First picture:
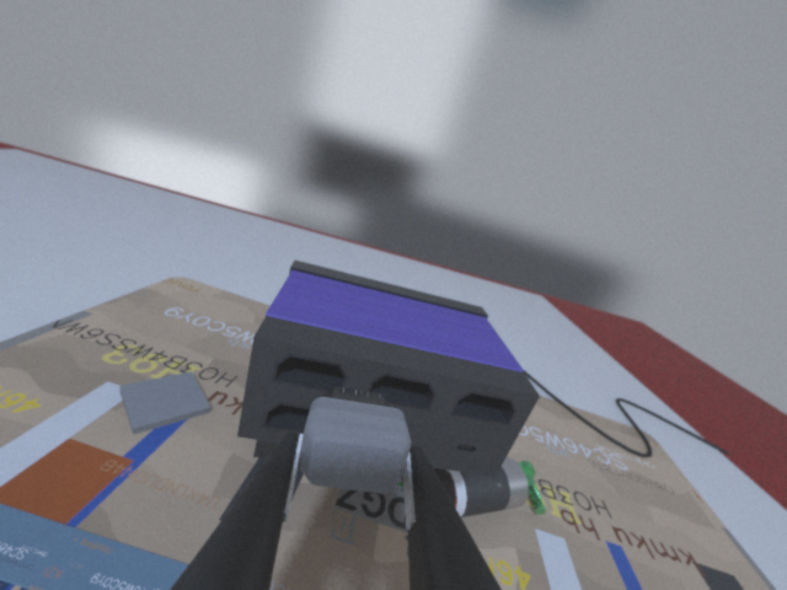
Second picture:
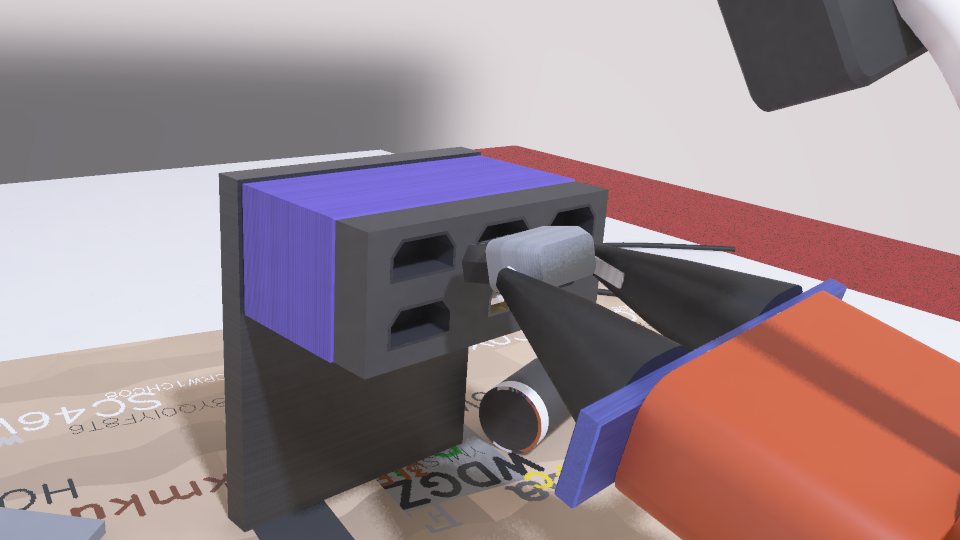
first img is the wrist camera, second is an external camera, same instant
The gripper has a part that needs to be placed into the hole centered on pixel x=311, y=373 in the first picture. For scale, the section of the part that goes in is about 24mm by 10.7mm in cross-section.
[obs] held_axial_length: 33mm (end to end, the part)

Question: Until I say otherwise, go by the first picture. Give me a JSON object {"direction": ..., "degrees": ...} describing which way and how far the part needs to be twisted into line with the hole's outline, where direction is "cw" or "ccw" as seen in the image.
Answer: {"direction": "cw", "degrees": 3}

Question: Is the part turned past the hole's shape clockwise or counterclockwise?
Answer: counterclockwise

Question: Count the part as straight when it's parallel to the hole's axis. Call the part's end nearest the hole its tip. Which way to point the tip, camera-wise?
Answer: Toward the camera.

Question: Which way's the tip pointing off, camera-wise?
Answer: Away from the camera.

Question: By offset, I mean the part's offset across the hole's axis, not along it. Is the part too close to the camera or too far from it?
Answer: Too far

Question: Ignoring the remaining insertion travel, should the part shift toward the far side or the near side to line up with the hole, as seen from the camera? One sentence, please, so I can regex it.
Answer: It should shift toward the near side.

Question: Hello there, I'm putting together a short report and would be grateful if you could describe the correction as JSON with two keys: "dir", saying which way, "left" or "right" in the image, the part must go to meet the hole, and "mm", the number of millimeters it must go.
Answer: {"dir": "left", "mm": 16.9}

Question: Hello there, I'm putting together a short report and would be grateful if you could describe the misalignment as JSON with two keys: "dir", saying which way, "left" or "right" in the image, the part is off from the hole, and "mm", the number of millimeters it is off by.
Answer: {"dir": "right", "mm": 16.9}
